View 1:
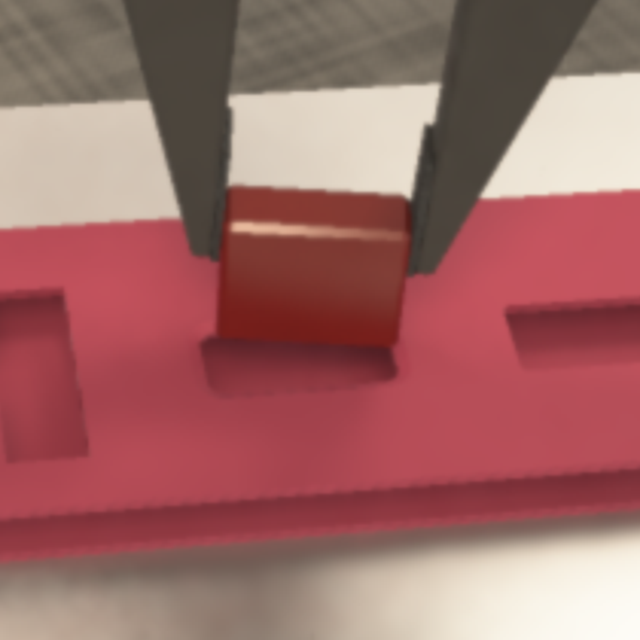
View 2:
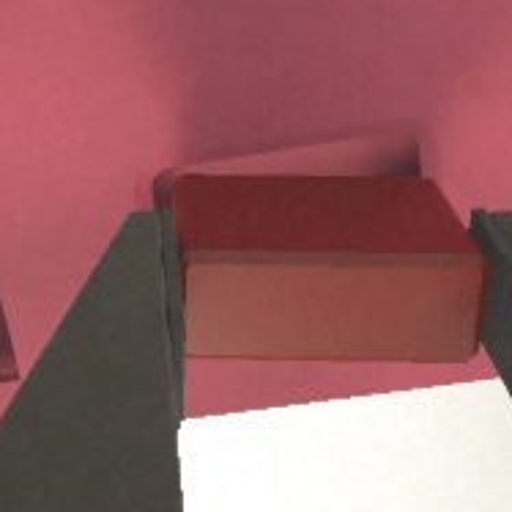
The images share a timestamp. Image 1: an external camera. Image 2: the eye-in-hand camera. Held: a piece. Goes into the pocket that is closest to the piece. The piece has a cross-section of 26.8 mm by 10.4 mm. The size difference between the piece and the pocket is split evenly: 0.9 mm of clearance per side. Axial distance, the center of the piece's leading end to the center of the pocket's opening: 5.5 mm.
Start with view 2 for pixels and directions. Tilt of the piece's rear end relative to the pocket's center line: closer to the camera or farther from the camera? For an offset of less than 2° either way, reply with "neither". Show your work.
If it were straight, the piece would be seen about 27° from end-on
It's seen about 22° from end-on
Its rear end leans 27 - 22 = 5° closer to the camera, so its leading end points farther from the camera
Answer: closer
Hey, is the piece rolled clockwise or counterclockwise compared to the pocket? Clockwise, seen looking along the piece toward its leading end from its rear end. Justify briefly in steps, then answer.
Across its leading end, its midline runs from (179, 219) to (423, 222)
Matched to the pocket, that would run from (181, 239) to (424, 201)
So it's rolled about 10° clockwise
Answer: clockwise
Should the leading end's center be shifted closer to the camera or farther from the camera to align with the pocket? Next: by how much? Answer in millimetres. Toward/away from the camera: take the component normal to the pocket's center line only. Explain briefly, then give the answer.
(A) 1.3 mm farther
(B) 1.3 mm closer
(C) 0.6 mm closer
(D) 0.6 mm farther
View 2: leading end at (301, 220), pocket at (289, 206)
View 1: leading end at (306, 323), pocket at (299, 353)
Let g be the gap along the axis, d the offset away from view 2's camera, and s the offset to the right in view 2
s ≈ 0.9 mm
In view 2 it looks 1.8 mm out along the axis: 0.43 g + 0.9 d - 0.01 s = 1.8
In view 1 it looks 4.5 mm out along the axis: 0.69 g - 0.67 d + 0.26 s = 4.5
Solving: g = 5.6 mm, d = -0.6 mm
Answer: D
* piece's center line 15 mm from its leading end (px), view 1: (314, 245)
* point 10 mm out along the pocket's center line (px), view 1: (304, 306)
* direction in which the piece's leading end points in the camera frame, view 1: [-0.07, 0.79, 0.61]
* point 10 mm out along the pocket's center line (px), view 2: (299, 248)
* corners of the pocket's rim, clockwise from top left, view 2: (148, 174), (420, 132), (427, 236), (166, 275)
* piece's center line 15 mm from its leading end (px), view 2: (320, 279)
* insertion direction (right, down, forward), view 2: [0.03, -0.47, 0.88]
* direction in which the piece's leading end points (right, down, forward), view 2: [0.03, -0.40, 0.92]
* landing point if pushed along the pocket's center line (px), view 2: (295, 198)
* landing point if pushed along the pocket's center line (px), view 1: (303, 349)
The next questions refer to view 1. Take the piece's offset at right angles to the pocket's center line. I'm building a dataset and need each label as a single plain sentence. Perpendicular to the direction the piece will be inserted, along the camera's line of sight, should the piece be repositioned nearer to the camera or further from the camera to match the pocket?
It should be repositioned nearer to the camera.
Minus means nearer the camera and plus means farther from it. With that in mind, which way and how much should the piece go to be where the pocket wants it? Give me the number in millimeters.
-0.9 mm
